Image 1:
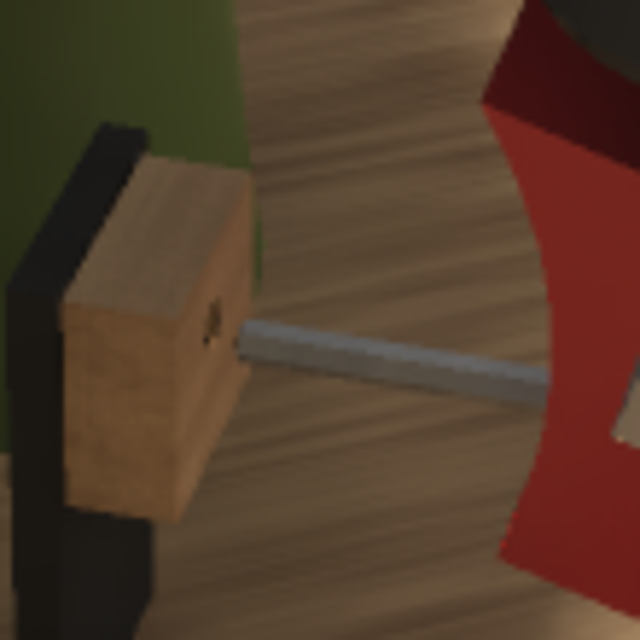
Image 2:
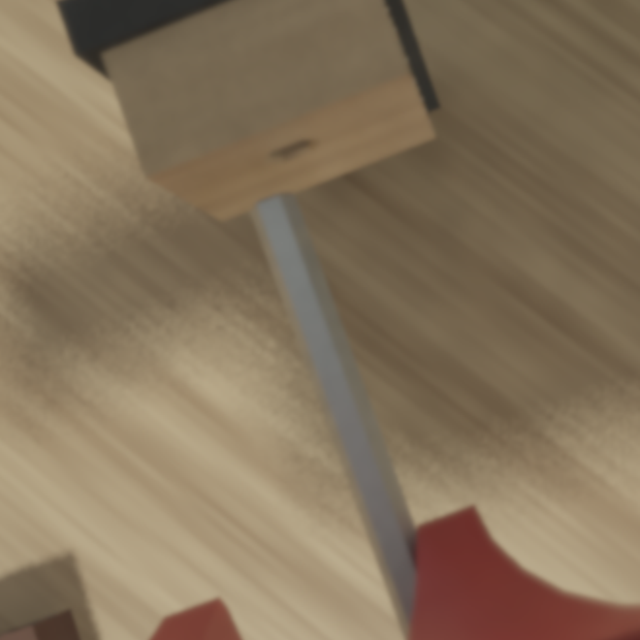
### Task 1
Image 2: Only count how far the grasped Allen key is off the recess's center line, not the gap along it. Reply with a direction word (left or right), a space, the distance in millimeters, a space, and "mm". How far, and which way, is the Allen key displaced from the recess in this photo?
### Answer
left 2.7 mm
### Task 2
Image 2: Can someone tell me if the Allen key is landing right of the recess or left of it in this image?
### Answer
It's landing left of it.
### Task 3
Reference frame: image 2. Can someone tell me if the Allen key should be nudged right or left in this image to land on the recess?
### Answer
It should be nudged right.
